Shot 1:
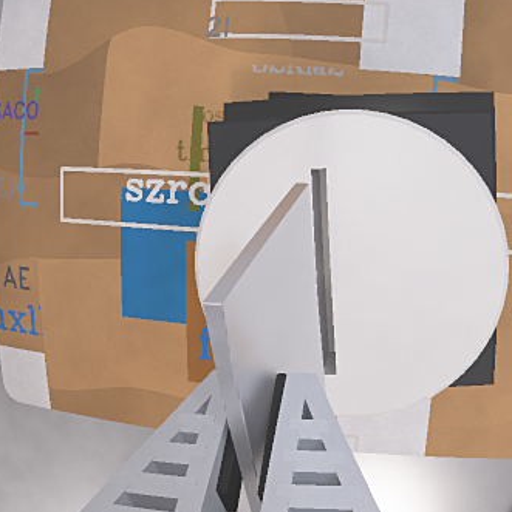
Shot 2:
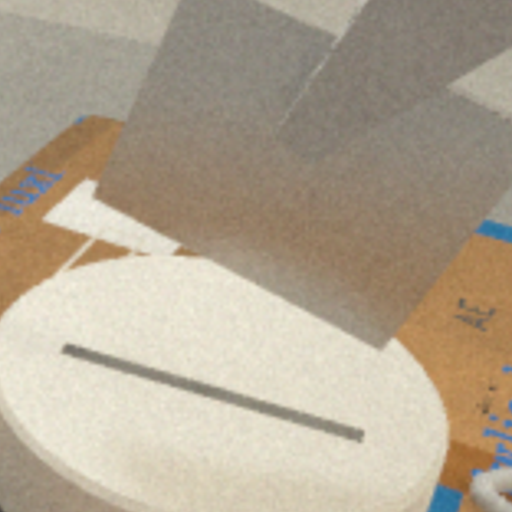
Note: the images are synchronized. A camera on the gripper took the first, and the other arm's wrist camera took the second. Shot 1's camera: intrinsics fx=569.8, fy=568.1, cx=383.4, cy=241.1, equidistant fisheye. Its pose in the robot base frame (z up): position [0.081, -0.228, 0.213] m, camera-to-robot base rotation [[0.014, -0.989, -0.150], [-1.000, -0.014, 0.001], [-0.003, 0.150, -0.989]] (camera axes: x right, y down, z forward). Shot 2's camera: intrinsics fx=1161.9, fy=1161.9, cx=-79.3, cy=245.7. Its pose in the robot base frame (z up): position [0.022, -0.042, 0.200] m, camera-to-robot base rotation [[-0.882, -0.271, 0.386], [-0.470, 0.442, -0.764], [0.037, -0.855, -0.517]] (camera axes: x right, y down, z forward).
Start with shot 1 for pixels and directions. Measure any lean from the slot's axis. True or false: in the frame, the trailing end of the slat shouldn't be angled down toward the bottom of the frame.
True
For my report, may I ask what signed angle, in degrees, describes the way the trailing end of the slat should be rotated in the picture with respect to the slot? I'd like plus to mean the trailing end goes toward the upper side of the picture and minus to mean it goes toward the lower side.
+16°
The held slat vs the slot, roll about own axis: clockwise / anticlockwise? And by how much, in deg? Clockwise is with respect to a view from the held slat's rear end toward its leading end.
Clockwise, 2 degrees
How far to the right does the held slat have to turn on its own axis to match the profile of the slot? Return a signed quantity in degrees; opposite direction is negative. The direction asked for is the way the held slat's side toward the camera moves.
-2
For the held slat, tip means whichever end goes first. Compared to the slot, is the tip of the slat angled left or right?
Right.
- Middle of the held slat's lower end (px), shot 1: [312, 303]
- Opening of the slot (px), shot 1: [323, 275]
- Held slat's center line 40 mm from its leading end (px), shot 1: [255, 432]
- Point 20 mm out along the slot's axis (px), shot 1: [313, 294]
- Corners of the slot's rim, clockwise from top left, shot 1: [311, 168], [326, 168], [336, 374], [322, 374]
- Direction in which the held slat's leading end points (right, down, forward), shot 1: [0.11, -0.41, 0.90]
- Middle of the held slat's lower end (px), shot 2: [234, 268]
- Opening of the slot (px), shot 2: [206, 390]
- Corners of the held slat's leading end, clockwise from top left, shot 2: [96, 190], [384, 342], [381, 352], [91, 198]
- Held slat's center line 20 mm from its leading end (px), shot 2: [286, 180]
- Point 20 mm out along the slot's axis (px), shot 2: [225, 297]
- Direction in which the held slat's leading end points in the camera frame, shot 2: [-0.22, 0.70, 0.68]
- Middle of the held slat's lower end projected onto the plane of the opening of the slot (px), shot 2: [208, 390]
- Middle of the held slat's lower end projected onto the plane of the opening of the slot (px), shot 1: [324, 277]
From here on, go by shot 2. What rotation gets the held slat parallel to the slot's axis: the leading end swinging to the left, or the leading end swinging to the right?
Right
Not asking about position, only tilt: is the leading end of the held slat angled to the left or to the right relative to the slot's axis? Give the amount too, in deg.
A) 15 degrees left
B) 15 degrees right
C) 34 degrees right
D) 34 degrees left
A
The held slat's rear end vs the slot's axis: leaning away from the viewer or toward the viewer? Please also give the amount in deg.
Toward, 9 degrees
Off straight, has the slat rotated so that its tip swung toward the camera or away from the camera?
Away from the camera
